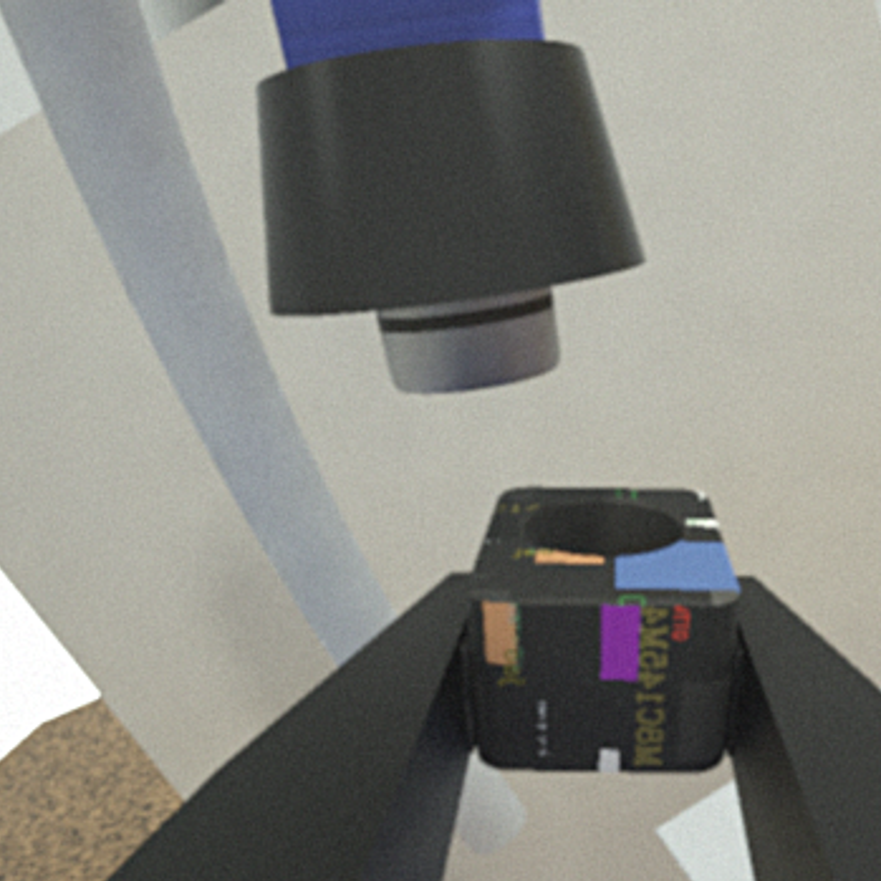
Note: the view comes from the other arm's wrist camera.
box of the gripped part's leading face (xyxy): [397, 357, 557, 394]
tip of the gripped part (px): (478, 374)

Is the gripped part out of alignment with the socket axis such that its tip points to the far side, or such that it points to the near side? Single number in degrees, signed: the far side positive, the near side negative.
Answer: -1
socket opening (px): (603, 524)
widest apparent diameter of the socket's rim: 161 px
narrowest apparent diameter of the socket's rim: 57 px

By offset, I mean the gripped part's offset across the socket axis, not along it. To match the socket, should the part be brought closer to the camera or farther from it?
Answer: Closer

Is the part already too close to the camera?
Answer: No
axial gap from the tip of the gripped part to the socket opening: 23.1 mm
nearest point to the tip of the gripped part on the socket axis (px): (605, 377)
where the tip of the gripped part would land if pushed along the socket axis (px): (485, 521)
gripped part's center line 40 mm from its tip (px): (420, 56)
